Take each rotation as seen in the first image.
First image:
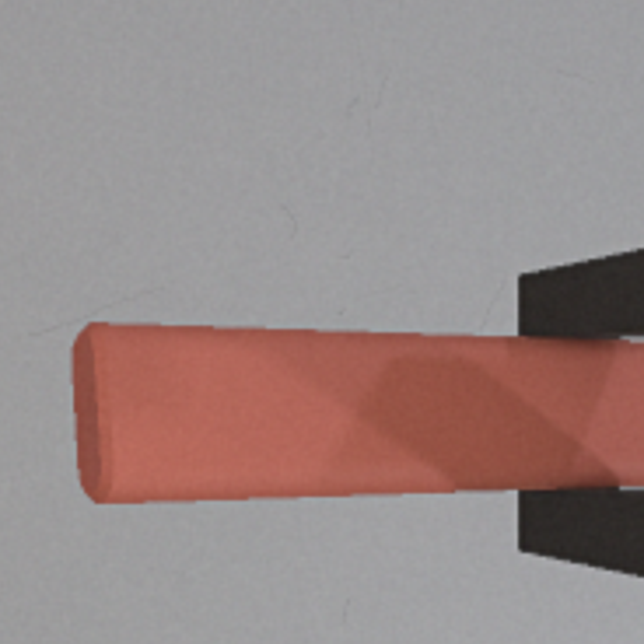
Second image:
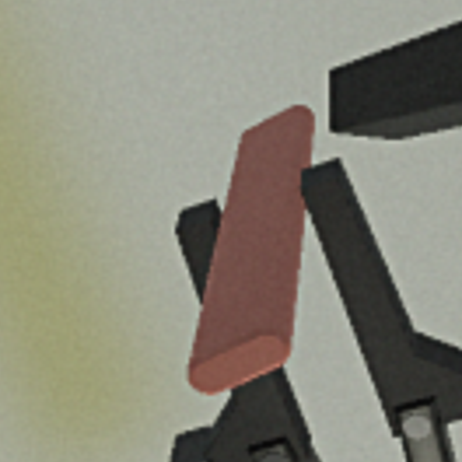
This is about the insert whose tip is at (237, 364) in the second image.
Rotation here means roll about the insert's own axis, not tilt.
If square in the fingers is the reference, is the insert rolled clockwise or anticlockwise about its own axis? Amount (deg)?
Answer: 9 degrees anticlockwise
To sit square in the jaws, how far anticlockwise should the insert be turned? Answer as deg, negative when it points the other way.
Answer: -9
